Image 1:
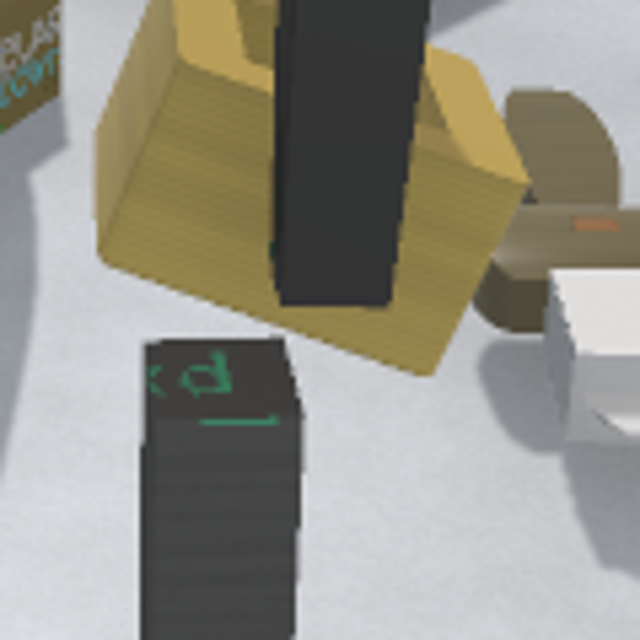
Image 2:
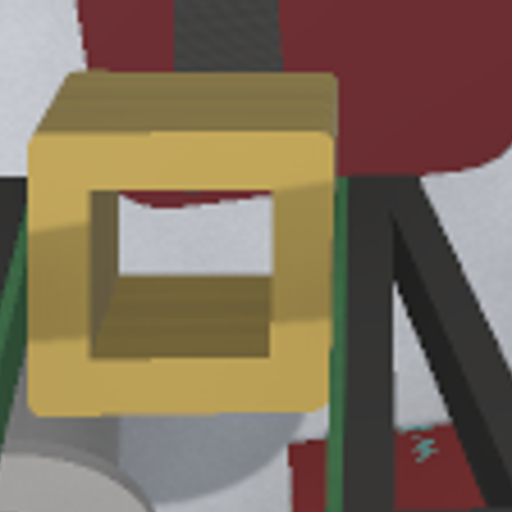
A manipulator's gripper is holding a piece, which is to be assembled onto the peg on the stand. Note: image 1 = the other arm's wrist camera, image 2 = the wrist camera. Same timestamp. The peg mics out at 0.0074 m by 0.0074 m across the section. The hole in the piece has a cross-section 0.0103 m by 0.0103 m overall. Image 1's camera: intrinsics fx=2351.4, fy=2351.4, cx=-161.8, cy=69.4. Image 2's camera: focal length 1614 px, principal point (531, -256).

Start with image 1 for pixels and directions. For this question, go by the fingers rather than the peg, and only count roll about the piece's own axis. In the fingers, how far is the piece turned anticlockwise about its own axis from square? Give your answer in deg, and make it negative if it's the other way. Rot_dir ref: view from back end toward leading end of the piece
0

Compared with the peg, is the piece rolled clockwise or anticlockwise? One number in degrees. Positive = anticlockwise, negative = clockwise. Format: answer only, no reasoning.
-5

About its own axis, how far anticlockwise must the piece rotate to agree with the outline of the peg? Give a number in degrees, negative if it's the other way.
5

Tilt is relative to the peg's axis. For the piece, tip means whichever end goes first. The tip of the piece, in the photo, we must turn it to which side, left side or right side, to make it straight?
right

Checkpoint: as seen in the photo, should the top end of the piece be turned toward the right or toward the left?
left

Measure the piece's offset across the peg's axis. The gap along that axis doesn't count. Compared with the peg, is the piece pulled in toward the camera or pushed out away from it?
Pushed out

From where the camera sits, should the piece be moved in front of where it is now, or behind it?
in front

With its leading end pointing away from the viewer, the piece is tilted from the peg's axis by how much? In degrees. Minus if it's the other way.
-8

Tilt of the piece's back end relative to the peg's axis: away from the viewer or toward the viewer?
away

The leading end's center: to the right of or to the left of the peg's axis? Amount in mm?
1.3 mm right

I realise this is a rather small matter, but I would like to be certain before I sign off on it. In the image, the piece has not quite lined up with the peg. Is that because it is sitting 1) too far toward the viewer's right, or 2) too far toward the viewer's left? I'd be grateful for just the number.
1
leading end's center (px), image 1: (252, 250)
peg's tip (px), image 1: (221, 377)
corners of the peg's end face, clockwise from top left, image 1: (142, 340), (283, 337), (305, 417), (155, 420)
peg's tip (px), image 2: (233, 146)
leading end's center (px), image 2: (201, 198)
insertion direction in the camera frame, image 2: [-0.18, -0.47, 0.86]
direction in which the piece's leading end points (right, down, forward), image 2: [-0.10, -0.13, 0.99]
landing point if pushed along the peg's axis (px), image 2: (200, 132)
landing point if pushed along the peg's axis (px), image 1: (248, 354)

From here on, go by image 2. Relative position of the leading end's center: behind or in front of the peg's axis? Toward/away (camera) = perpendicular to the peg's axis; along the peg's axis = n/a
in front

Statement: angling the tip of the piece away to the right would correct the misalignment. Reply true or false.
false

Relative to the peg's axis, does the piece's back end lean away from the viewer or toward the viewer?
toward

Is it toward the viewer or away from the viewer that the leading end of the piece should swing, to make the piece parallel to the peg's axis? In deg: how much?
21° toward

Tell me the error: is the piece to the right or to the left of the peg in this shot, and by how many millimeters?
To the left, 2.2 millimeters
